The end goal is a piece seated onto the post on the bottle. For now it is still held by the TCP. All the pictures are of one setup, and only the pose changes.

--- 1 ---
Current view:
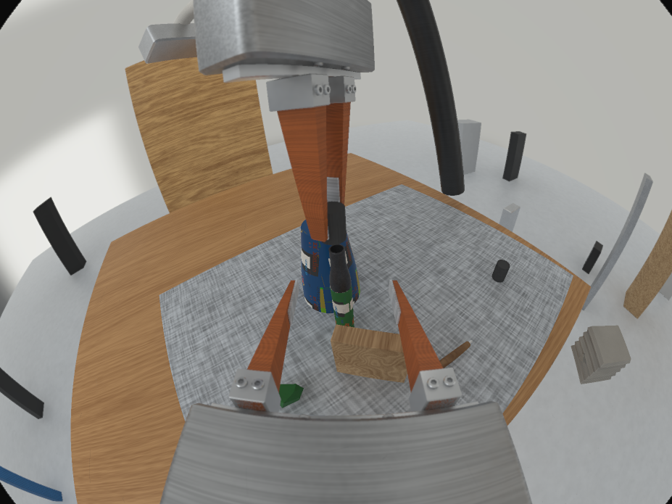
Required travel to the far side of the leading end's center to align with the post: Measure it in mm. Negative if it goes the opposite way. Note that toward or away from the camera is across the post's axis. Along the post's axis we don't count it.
1.1
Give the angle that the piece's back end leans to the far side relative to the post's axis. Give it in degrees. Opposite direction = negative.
3.0
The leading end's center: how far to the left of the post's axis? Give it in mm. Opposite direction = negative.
1.6
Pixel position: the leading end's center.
[333, 237]
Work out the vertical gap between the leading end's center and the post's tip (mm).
11.1 mm

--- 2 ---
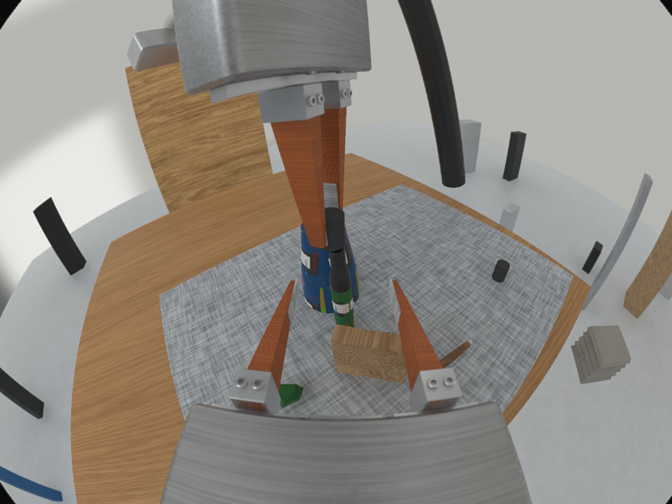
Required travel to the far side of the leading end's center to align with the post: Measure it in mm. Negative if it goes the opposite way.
2.3
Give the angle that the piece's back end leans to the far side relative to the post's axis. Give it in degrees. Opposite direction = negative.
0.2
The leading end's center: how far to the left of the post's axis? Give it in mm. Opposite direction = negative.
3.2
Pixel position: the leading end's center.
[331, 243]
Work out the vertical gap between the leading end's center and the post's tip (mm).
7.3 mm

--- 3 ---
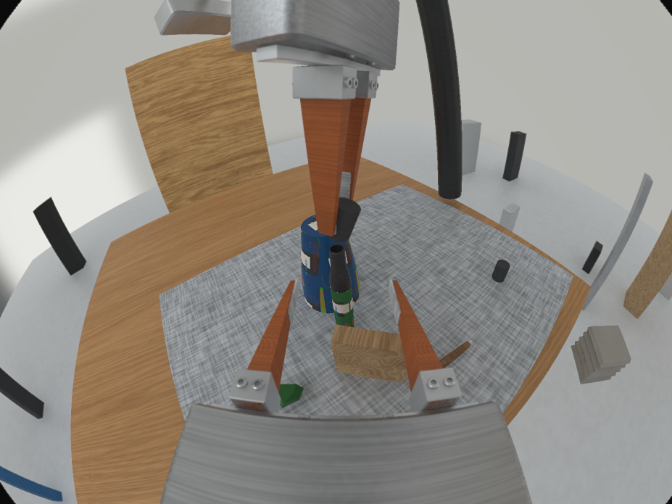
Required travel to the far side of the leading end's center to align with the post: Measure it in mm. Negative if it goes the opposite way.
0.7
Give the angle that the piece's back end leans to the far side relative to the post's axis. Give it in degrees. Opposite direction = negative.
-2.8
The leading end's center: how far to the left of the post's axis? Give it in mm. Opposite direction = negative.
-1.3
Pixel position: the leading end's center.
[336, 233]
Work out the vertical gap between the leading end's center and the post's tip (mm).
14.3 mm

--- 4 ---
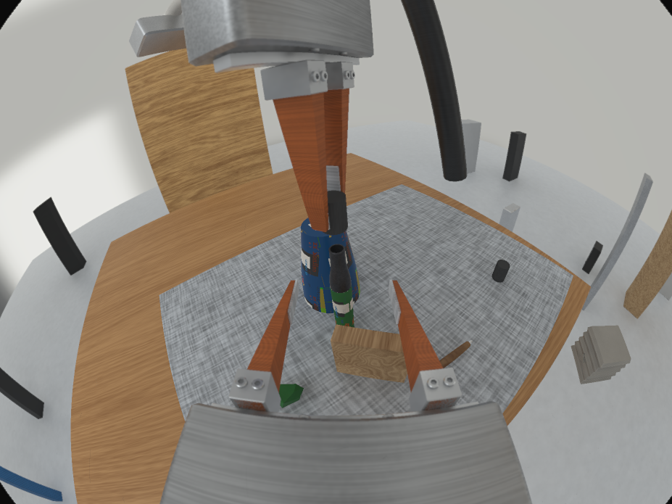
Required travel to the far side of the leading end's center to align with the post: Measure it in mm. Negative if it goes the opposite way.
0.0
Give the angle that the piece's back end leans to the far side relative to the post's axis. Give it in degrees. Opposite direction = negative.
0.0
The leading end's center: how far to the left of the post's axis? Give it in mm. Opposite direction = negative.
0.0
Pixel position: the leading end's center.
[334, 227]
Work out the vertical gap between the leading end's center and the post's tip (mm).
19.1 mm

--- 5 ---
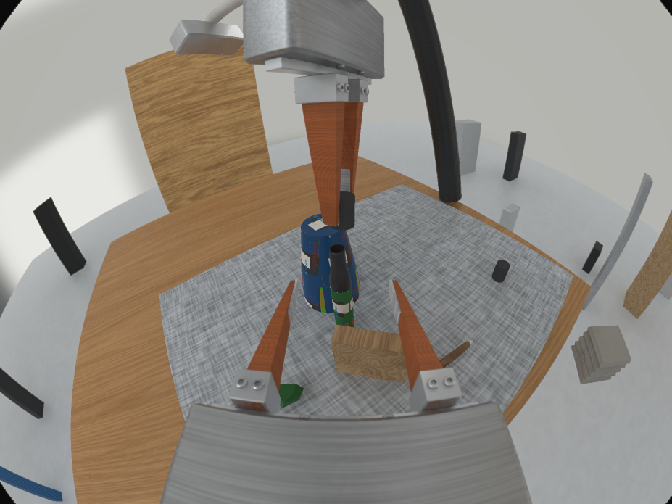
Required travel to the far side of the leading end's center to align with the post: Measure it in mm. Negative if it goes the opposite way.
-16.7
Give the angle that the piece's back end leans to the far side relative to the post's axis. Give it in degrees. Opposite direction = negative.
5.8
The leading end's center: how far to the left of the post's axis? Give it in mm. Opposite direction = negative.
-6.1
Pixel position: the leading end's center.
[342, 224]
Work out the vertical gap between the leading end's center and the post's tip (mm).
10.0 mm

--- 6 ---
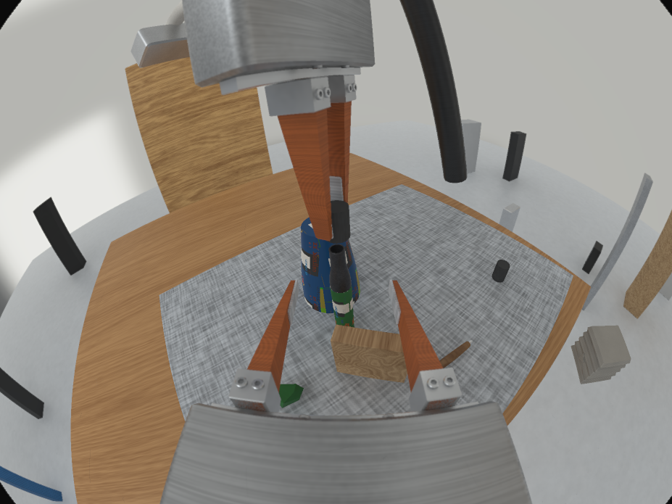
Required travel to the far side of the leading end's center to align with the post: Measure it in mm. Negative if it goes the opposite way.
-1.5
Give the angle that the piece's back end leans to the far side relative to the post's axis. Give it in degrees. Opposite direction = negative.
1.0
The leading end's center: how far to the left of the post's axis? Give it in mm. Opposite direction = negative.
-1.4
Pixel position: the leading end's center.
[337, 235]
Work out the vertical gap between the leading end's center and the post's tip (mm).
10.5 mm

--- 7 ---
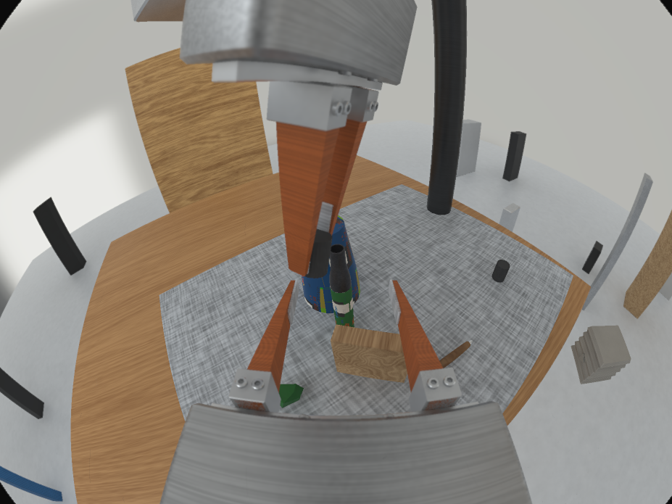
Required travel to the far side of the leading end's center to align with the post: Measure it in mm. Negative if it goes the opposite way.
29.5
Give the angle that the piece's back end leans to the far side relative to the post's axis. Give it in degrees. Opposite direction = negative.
8.7
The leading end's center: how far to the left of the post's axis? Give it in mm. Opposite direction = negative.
18.6
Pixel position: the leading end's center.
[312, 269]
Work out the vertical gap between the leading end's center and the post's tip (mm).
9.1 mm

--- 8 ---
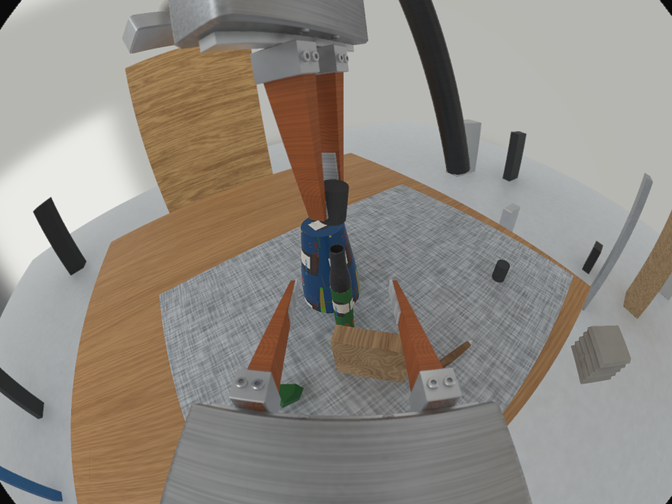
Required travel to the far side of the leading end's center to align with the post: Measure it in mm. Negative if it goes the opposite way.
3.0
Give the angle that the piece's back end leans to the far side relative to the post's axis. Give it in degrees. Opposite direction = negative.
-2.3
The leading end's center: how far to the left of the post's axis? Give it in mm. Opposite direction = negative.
1.0
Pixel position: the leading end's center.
[331, 218]
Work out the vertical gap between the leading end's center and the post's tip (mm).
28.8 mm
